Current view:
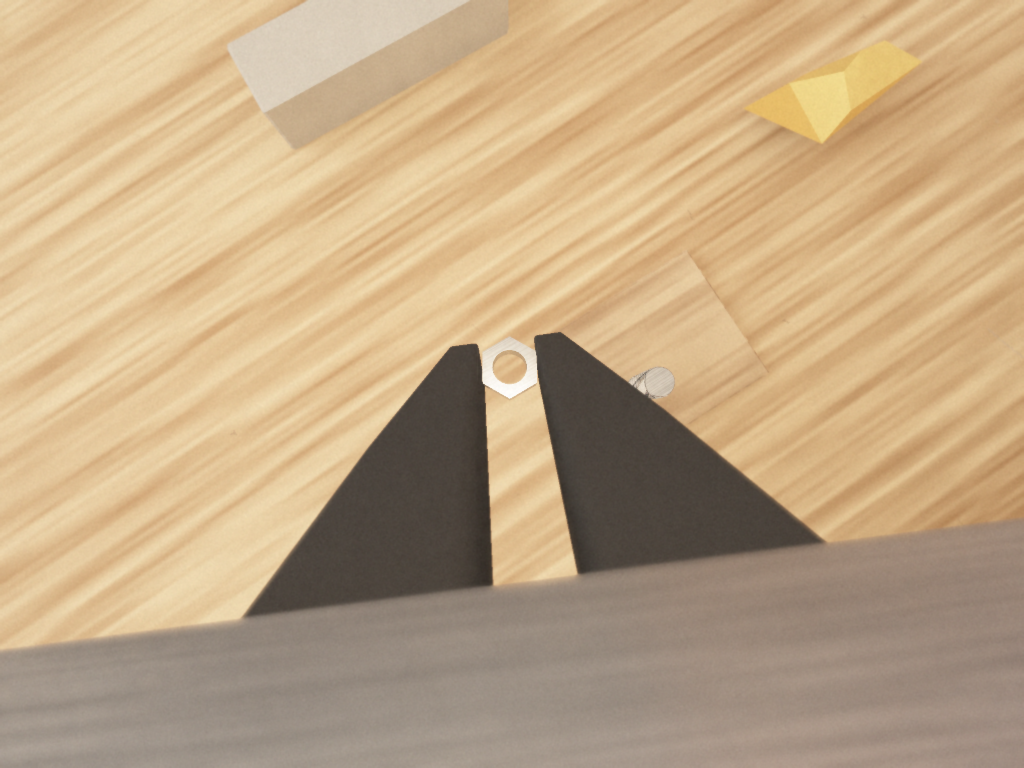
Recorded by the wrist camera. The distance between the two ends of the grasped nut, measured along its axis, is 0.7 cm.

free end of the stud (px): [659, 381]
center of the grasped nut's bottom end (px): [509, 370]
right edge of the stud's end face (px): [675, 381]
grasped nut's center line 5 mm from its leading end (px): [509, 368]
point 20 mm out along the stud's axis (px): [681, 374]
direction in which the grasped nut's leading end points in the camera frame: [0.00, 0.11, 0.99]
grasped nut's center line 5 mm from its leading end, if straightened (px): [509, 368]
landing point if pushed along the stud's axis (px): [509, 371]

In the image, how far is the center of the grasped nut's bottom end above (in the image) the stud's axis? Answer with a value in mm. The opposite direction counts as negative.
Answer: 2.6

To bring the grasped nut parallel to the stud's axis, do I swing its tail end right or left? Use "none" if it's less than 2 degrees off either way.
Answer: none

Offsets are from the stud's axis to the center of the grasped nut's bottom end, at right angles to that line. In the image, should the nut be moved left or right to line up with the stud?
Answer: Right

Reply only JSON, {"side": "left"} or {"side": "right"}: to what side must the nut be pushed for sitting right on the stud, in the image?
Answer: {"side": "right"}
